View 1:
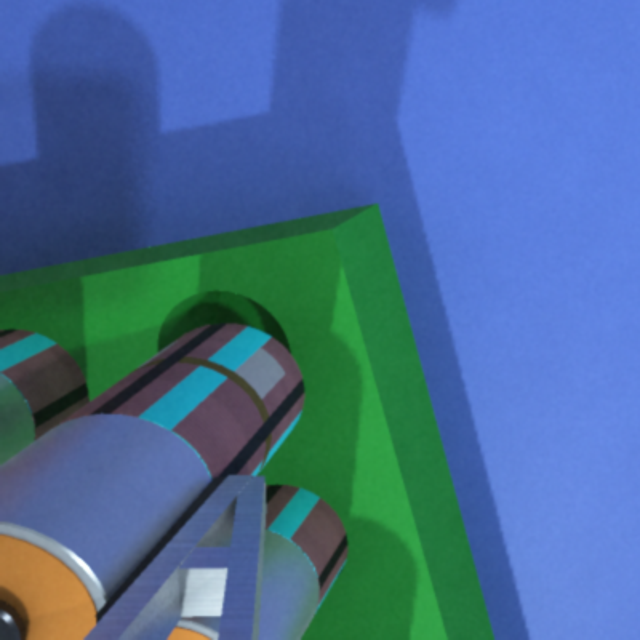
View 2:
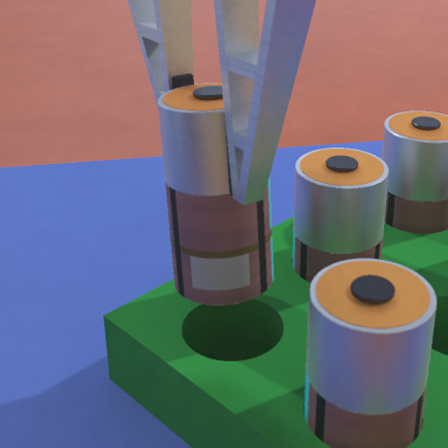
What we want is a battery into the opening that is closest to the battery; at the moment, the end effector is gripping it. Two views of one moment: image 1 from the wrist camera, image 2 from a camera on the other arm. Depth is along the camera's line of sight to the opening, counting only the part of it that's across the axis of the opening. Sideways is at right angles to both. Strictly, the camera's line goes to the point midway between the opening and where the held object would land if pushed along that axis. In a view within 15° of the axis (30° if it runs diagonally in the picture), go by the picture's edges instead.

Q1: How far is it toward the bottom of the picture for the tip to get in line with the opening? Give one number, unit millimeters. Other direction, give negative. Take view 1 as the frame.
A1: -6.0
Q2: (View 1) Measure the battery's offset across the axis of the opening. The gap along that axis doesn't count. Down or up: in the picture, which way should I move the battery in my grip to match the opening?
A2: up
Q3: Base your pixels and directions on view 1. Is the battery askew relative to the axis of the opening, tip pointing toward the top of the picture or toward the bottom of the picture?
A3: up
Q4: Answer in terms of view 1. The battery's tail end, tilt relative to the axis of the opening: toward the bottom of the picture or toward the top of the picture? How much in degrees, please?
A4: 3° down
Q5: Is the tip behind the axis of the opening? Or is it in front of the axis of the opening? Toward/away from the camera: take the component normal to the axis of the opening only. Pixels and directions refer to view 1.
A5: in front
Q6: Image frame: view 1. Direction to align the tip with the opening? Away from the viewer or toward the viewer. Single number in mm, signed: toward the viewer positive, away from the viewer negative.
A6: -4.6
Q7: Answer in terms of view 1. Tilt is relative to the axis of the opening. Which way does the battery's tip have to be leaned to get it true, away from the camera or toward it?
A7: Toward
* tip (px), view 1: (231, 389)
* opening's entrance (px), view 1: (224, 354)
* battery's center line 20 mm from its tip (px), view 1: (161, 457)
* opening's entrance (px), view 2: (232, 326)
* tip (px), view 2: (224, 279)
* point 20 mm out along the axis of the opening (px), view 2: (232, 261)
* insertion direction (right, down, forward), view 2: [-0.01, 0.91, 0.41]
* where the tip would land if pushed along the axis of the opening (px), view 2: (224, 309)
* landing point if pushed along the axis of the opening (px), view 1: (262, 364)
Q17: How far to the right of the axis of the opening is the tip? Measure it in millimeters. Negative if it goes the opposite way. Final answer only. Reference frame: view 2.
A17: -2.1
